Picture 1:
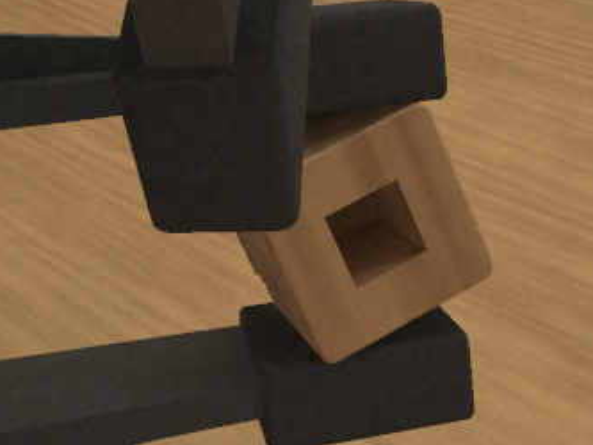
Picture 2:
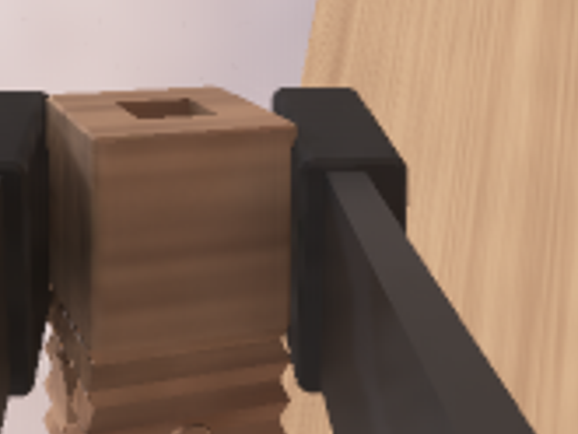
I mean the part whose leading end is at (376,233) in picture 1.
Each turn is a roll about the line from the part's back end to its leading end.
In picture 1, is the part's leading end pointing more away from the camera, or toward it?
Toward
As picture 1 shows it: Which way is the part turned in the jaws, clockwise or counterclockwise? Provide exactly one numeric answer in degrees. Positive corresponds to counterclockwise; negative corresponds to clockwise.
19
